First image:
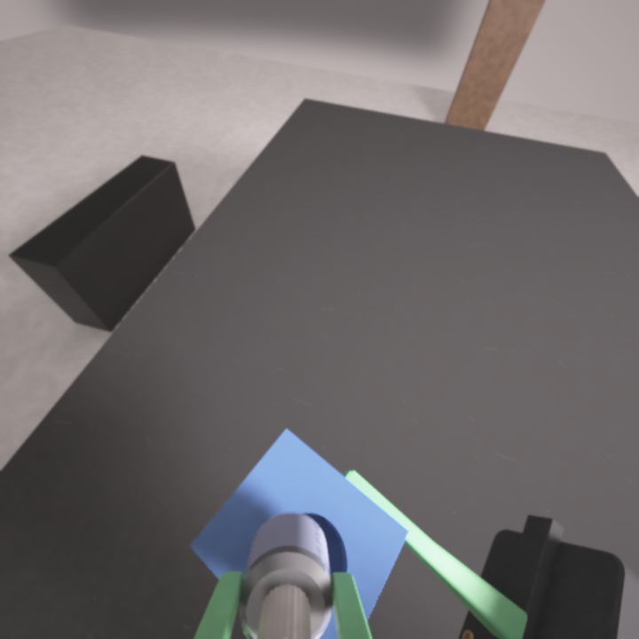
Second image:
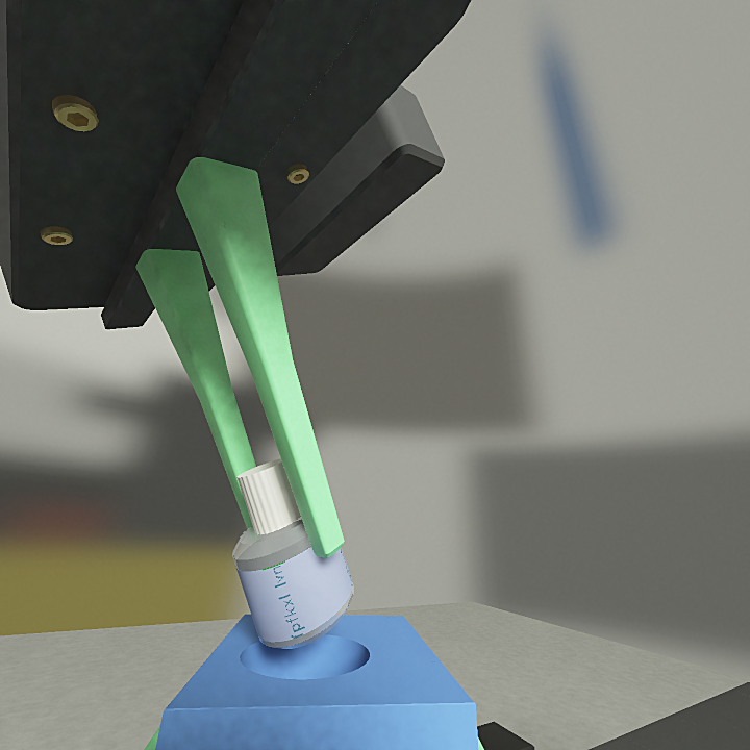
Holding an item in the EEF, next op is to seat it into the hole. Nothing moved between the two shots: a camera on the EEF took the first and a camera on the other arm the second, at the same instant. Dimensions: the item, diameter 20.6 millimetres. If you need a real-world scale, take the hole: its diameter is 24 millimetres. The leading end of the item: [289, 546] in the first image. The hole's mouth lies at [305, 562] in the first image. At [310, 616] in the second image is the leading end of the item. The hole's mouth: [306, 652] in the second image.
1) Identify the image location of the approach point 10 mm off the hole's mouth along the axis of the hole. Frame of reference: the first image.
[306, 565]
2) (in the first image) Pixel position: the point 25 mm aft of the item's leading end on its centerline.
[284, 629]
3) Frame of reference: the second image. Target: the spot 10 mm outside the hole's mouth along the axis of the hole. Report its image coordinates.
[312, 591]
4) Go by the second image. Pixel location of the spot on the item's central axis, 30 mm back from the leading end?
[266, 480]
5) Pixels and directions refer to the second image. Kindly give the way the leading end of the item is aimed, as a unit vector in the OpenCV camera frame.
[0.32, 0.95, -0.02]
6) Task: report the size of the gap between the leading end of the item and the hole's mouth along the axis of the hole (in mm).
4.5 mm
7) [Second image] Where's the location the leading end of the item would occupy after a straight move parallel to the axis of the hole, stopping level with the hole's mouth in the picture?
[308, 642]
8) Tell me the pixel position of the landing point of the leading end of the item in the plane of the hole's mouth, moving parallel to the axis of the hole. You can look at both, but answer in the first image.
[289, 545]
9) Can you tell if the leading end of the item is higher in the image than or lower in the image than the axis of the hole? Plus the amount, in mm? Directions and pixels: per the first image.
higher, 3.7 mm
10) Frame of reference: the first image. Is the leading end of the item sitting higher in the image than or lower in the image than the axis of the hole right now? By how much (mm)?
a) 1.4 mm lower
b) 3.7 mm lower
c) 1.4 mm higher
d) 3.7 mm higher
d
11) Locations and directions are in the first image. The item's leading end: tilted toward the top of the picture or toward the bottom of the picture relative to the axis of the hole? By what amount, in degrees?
up, 30°
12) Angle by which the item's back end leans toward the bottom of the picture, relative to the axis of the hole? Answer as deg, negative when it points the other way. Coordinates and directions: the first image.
30
